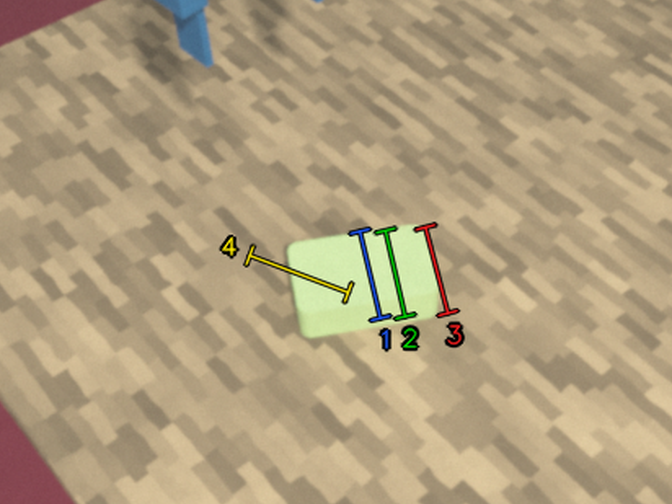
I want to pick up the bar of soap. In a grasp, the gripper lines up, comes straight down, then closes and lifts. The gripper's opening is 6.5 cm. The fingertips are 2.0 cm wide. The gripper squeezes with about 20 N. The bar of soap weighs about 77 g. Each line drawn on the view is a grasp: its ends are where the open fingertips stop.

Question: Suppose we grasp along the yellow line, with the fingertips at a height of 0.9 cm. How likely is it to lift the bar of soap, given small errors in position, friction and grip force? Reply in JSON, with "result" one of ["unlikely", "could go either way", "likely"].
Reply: {"result": "unlikely"}
